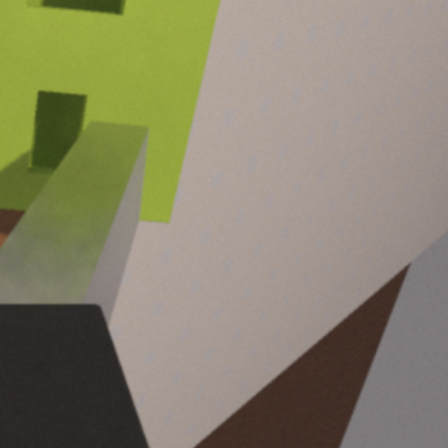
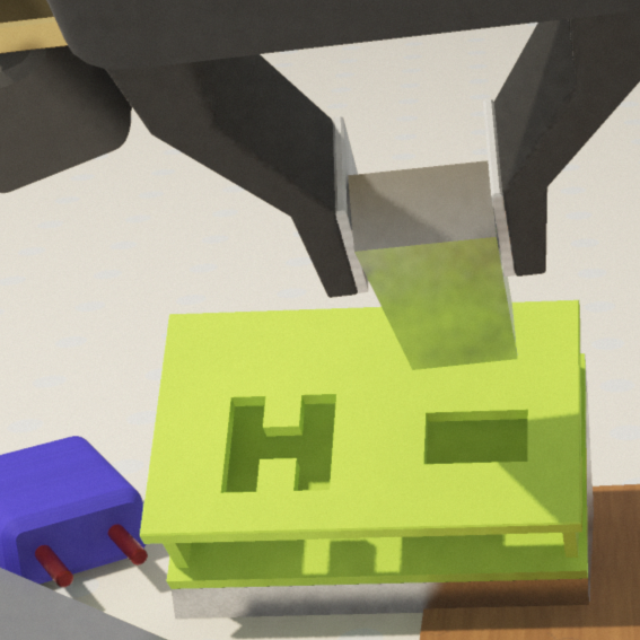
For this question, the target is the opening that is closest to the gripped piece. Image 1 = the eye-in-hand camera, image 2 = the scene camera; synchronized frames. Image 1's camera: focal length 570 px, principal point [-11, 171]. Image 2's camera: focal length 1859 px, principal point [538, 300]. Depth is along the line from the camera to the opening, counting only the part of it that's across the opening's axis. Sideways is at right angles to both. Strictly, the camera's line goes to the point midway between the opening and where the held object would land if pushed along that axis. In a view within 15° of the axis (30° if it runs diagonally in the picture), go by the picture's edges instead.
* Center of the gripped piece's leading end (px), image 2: [462, 335]
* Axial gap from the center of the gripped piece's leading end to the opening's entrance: 27.1 mm

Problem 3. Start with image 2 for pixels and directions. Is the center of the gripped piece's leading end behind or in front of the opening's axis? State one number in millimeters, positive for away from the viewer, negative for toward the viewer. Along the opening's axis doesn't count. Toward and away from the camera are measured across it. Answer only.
+10.9

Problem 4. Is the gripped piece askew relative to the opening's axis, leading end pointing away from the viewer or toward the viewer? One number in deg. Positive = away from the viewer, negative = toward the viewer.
+20

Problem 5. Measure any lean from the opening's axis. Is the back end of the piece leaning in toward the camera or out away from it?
toward
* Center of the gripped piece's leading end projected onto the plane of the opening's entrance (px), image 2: [474, 395]
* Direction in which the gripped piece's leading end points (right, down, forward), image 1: [0.35, -0.36, 0.87]
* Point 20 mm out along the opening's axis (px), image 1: [65, 159]
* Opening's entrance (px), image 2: [476, 436]
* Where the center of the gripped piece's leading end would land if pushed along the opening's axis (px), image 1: [96, 136]
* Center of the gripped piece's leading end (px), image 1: [115, 171]
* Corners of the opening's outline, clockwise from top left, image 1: [38, 90], [87, 94], [75, 176], [27, 172]
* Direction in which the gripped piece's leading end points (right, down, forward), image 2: [0.02, 0.22, 0.98]
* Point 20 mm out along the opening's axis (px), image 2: [467, 394]
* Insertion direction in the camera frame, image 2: [0.07, 0.54, 0.84]
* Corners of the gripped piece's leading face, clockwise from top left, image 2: [407, 312], [511, 301], [517, 359], [412, 370]
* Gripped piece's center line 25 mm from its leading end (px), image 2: [454, 312]
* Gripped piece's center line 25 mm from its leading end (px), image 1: [95, 216]
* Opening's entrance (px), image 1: [57, 134]

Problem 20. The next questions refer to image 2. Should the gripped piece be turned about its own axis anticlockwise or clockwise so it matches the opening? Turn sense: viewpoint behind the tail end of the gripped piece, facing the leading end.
Clockwise

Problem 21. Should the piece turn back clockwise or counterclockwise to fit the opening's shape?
clockwise
